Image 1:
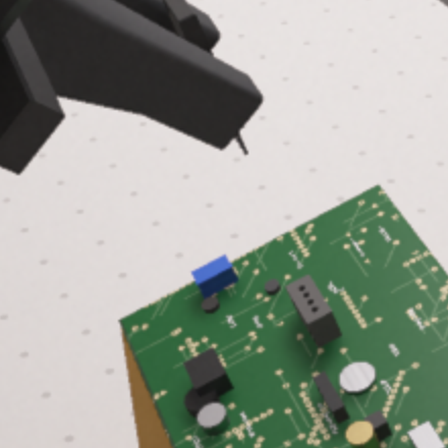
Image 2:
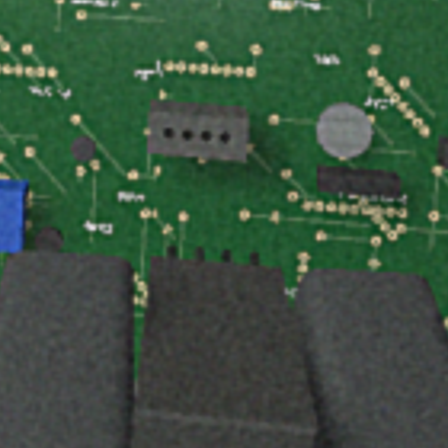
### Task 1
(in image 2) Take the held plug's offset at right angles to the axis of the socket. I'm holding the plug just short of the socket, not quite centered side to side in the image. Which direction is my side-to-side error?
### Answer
Rightward.
